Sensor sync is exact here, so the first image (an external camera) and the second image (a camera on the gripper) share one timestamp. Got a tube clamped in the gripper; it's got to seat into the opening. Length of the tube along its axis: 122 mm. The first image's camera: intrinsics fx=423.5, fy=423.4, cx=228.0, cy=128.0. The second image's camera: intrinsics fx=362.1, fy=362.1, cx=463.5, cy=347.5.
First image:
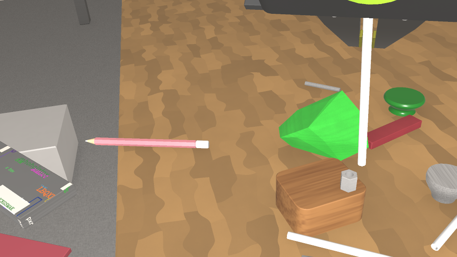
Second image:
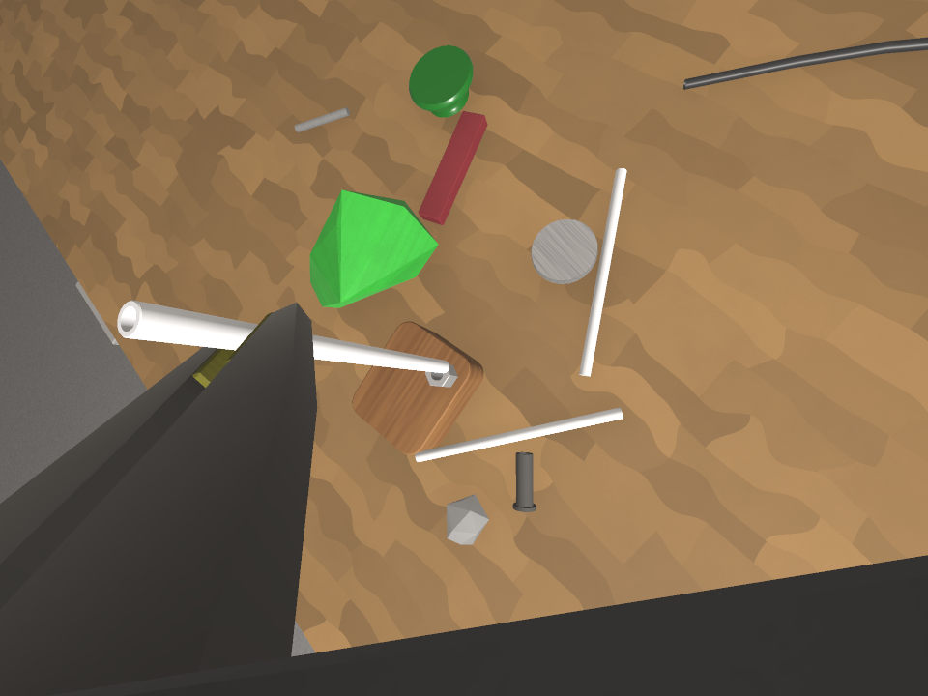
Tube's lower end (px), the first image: (361, 163)
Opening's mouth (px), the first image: (349, 174)
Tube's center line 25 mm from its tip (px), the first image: (362, 136)
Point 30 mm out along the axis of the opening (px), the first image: (353, 143)
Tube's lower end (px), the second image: (443, 366)
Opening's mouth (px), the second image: (437, 374)
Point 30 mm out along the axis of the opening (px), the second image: (412, 369)
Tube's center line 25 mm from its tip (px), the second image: (418, 363)
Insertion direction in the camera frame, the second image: [0.29, 0.14, 0.95]
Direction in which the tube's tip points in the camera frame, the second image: [0.35, 0.11, 0.93]
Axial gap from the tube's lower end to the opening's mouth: 12.0 mm
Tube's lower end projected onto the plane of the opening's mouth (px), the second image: (451, 368)
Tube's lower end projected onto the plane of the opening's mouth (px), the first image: (360, 175)

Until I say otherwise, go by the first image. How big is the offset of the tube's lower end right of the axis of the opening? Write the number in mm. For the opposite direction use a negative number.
+8.2

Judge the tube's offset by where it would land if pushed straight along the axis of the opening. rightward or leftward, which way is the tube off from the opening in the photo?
rightward

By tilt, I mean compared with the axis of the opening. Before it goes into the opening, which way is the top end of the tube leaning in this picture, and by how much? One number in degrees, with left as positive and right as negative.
4°

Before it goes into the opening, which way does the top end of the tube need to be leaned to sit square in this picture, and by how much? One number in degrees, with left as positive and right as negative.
-4°
